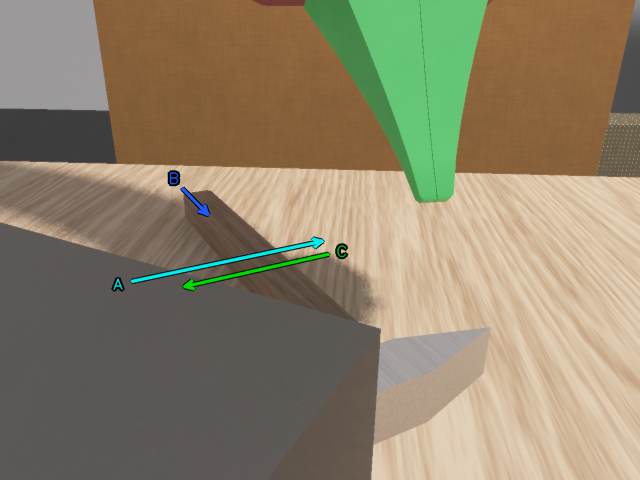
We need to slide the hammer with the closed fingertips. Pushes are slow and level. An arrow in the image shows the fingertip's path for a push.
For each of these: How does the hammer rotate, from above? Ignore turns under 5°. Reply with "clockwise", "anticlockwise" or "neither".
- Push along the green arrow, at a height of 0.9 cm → anticlockwise
